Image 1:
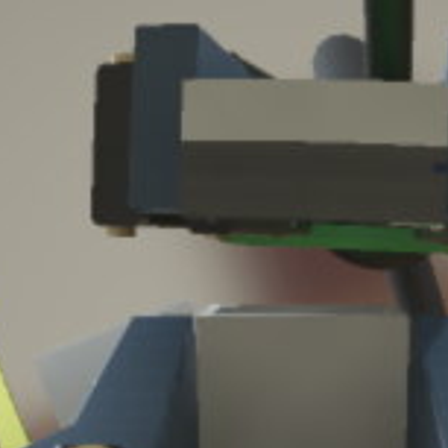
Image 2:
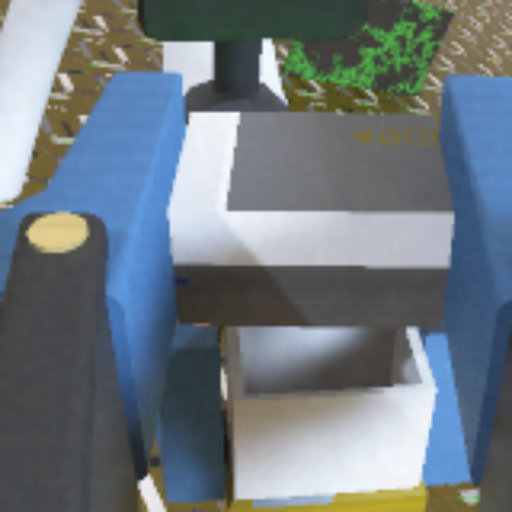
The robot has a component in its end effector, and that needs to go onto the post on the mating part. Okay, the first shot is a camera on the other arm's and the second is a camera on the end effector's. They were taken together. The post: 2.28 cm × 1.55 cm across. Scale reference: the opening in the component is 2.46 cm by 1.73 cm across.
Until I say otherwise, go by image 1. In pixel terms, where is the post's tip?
(302, 309)
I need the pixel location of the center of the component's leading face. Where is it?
(320, 223)
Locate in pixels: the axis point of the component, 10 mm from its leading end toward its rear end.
(324, 135)
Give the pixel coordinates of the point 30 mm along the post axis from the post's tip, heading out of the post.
(302, 53)
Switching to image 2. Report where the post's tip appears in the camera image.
(326, 349)
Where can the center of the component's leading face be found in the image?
(310, 270)
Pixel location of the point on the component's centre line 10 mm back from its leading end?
(311, 195)
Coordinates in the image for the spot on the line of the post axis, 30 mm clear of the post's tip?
(342, 122)
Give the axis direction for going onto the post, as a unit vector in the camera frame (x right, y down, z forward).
[-0.05, 0.84, 0.54]
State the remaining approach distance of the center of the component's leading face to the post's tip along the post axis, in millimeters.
10.0 mm
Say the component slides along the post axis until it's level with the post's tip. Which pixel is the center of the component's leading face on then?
(307, 338)
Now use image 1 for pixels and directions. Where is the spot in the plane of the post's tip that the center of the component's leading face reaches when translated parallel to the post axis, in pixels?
(320, 311)
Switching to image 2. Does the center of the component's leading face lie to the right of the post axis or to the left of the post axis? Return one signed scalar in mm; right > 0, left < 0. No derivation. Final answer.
-2.4
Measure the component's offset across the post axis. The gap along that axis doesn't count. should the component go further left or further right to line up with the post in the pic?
further right
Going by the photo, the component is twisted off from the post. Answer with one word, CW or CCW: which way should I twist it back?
CCW
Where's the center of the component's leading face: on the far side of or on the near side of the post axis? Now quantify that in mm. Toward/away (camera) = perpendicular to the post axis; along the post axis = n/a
Far side, 1.9 mm
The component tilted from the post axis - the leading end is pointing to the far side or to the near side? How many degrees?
0°
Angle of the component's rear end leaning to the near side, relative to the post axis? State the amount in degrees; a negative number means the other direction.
0
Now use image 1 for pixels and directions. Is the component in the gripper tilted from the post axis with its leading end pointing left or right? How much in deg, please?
Left, 2°
